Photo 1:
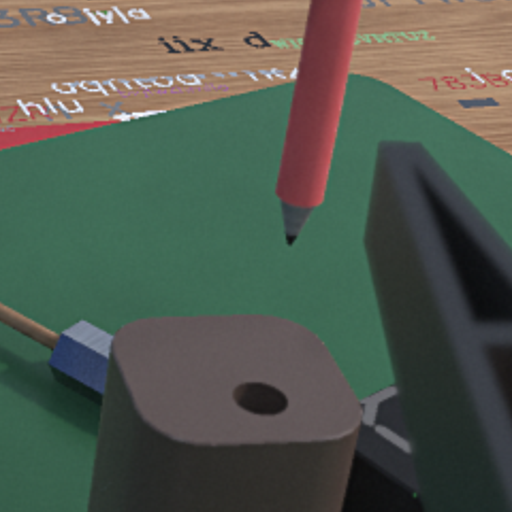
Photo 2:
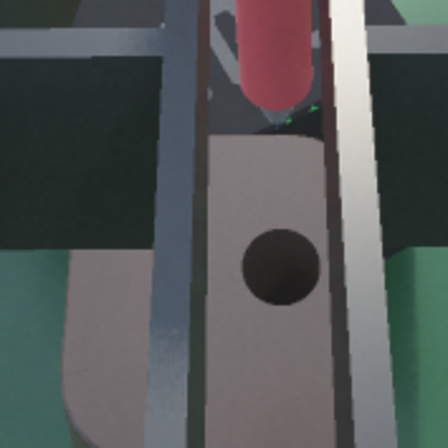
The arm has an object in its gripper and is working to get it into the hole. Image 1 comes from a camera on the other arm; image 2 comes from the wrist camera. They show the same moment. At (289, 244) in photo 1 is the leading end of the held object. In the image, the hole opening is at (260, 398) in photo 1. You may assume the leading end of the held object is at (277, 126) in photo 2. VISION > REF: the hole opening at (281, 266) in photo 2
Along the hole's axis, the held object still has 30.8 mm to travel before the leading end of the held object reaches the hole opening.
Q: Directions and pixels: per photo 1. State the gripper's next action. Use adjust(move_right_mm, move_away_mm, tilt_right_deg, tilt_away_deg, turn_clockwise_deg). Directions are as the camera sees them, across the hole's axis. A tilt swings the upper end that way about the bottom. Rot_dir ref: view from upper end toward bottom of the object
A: adjust(0.0, 0.1, 0, 0, 0)
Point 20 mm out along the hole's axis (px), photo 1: (279, 300)
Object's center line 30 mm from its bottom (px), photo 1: (321, 78)
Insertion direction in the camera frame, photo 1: [-0.08, 0.89, 0.45]
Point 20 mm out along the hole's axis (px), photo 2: (278, 178)
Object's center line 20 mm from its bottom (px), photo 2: (273, 17)
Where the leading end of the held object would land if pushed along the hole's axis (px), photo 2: (282, 267)
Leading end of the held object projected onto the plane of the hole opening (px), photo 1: (260, 399)
